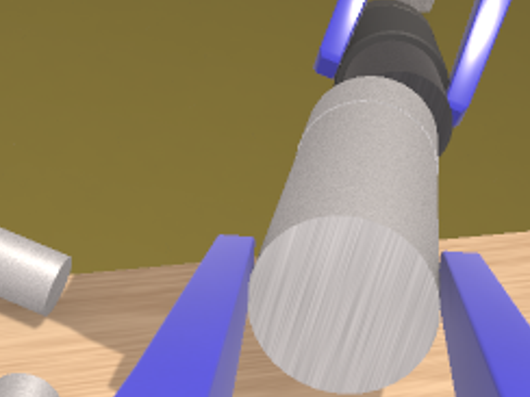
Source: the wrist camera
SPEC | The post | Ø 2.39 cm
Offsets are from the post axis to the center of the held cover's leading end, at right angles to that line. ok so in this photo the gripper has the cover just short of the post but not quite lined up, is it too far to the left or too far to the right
too far to the left

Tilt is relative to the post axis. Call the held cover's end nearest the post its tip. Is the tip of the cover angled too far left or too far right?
Too far right

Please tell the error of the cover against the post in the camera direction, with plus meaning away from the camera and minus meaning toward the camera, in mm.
+2 mm

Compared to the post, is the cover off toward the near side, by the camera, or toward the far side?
Toward the far side, 2 mm.

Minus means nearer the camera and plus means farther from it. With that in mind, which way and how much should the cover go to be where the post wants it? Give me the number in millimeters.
-2 mm
